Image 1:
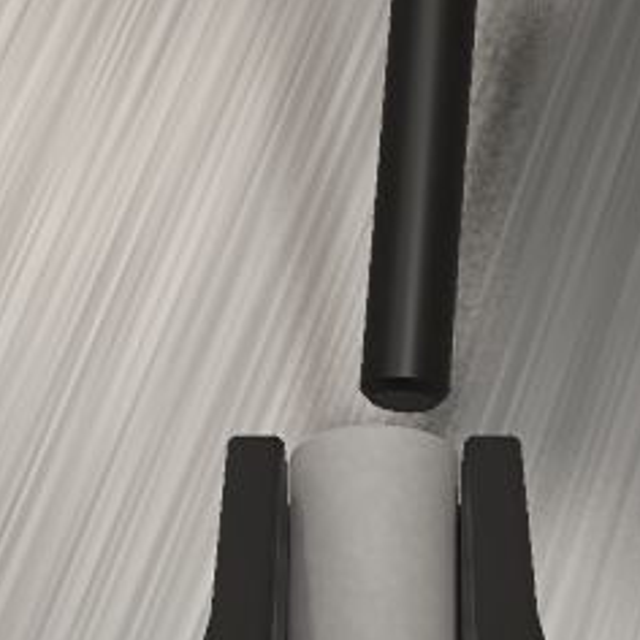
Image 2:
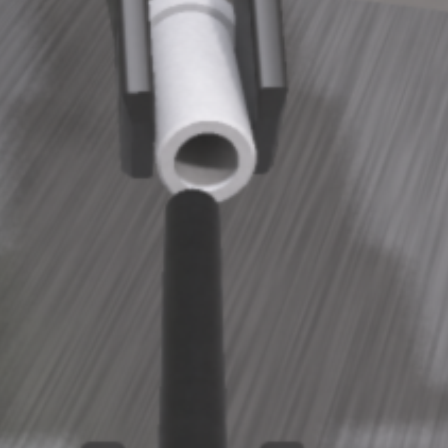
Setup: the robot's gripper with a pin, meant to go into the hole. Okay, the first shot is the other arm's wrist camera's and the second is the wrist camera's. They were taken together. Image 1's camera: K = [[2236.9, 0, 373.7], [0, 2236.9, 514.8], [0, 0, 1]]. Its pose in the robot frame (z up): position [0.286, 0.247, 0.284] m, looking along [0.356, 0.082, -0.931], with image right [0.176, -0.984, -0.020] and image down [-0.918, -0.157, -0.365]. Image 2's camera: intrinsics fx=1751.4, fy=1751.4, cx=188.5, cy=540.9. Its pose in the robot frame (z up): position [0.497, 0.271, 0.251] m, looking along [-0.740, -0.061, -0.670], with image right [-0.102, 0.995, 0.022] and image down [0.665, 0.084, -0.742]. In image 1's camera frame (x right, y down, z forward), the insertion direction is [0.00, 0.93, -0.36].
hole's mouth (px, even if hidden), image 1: (374, 455)
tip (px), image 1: (403, 402)
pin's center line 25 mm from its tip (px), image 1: (431, 40)
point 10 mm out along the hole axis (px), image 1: (374, 306)
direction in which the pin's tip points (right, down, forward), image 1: [-0.08, 0.96, -0.27]
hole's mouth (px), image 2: (206, 162)
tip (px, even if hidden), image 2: (192, 211)
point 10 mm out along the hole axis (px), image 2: (215, 213)
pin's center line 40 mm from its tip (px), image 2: (192, 422)
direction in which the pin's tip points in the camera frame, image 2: [0.00, -0.59, 0.81]
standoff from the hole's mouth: 5 mm
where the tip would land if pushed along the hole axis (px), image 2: (188, 187)
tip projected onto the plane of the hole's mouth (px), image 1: (403, 472)
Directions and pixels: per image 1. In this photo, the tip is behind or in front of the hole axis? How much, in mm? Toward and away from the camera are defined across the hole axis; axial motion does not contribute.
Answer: behind, 3 mm
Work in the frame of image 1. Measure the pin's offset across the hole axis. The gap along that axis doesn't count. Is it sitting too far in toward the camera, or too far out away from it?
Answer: Too far out away from it
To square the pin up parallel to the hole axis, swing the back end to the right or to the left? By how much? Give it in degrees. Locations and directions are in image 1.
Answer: left, 4 degrees
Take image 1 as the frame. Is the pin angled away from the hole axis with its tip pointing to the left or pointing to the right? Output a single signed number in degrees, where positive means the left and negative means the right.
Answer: 4
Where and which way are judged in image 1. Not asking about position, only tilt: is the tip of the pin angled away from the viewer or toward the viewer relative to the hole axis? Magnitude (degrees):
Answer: away, 5 degrees
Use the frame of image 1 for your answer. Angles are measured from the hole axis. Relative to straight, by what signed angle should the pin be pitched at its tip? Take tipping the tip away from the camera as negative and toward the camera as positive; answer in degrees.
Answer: +5°
